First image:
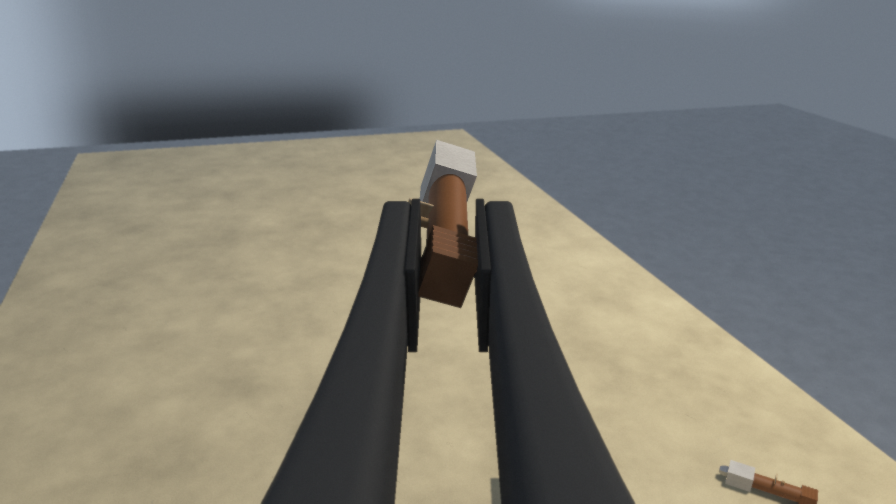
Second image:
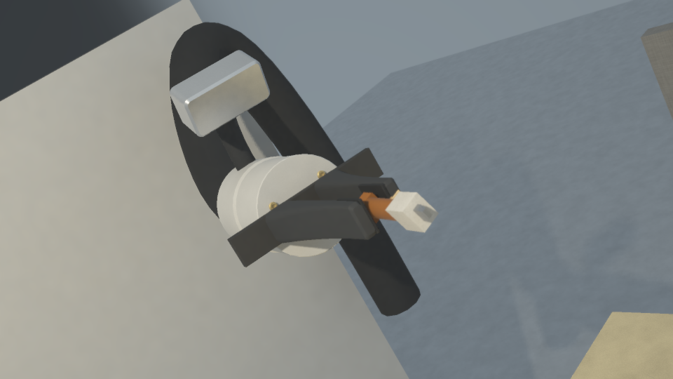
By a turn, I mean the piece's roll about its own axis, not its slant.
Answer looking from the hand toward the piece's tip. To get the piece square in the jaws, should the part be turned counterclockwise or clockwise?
counterclockwise
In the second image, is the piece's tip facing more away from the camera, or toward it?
toward
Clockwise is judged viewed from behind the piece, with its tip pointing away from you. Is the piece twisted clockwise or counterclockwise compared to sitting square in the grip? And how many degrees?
clockwise, 18°
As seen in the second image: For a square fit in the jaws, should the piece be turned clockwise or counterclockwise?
clockwise
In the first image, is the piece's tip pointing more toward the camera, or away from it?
away
